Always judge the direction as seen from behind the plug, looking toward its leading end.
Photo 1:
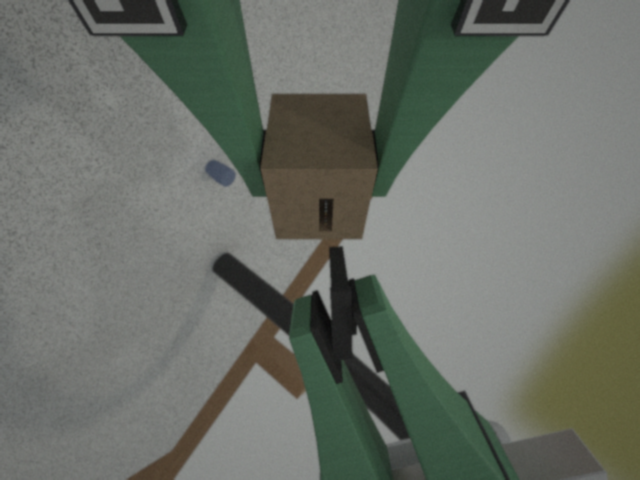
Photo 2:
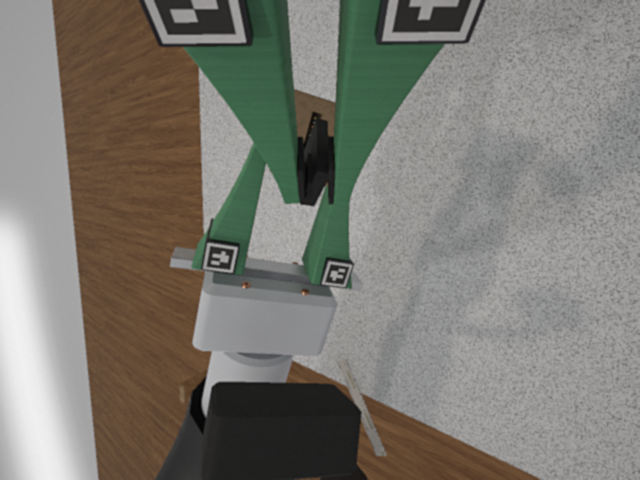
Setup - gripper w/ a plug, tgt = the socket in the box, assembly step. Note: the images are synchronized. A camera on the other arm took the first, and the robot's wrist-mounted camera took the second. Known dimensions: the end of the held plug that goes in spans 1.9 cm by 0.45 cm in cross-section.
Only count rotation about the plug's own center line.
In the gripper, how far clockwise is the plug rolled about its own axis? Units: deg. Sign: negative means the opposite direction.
18
